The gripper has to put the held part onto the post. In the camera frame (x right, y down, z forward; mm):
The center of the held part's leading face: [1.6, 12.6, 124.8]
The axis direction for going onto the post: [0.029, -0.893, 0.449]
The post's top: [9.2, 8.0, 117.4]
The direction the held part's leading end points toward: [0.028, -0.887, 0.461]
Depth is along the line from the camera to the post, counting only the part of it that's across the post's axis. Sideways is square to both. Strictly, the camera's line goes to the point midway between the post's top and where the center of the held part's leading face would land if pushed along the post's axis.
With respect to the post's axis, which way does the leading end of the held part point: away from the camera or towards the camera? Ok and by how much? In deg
away, 1°
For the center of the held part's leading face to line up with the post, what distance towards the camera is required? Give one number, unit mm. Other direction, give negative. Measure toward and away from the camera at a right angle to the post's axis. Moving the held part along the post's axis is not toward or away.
8.4
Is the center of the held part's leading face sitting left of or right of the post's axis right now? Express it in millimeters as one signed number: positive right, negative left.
-7.9
